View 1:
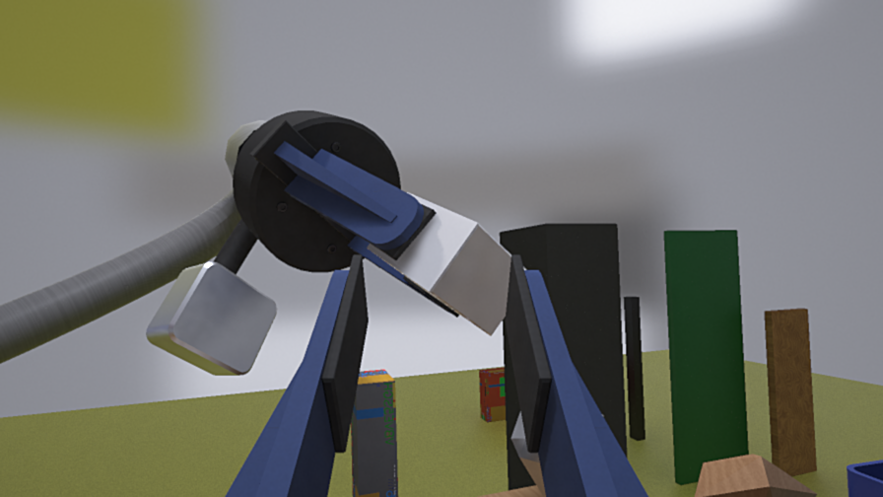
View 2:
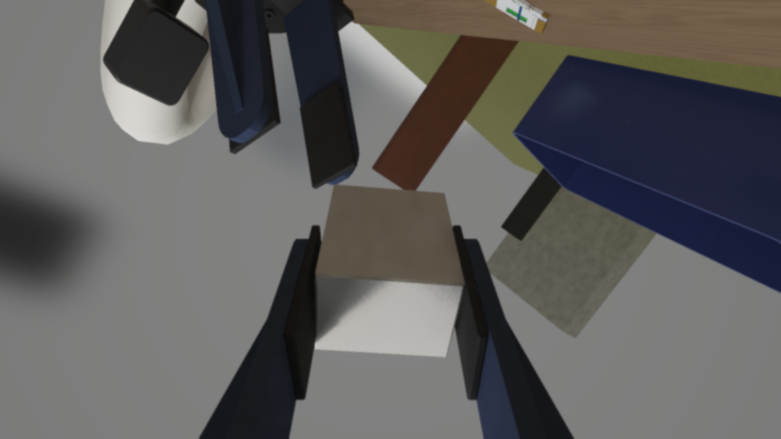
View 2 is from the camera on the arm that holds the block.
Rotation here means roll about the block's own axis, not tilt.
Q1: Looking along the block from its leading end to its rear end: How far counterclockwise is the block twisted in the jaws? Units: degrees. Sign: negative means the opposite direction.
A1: 5

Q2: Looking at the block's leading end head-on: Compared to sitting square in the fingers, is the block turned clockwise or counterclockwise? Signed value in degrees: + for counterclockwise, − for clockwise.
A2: 5

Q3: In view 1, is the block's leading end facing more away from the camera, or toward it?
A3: toward

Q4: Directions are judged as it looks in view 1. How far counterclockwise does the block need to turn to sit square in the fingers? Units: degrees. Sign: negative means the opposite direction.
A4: -5

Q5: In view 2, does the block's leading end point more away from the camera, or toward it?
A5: away
